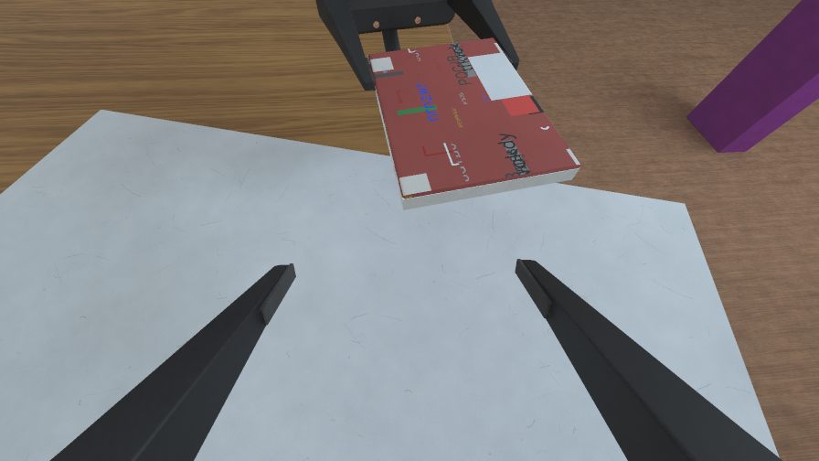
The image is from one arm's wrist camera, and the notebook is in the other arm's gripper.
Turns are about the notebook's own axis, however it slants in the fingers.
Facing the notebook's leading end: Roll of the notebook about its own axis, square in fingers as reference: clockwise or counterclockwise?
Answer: counterclockwise
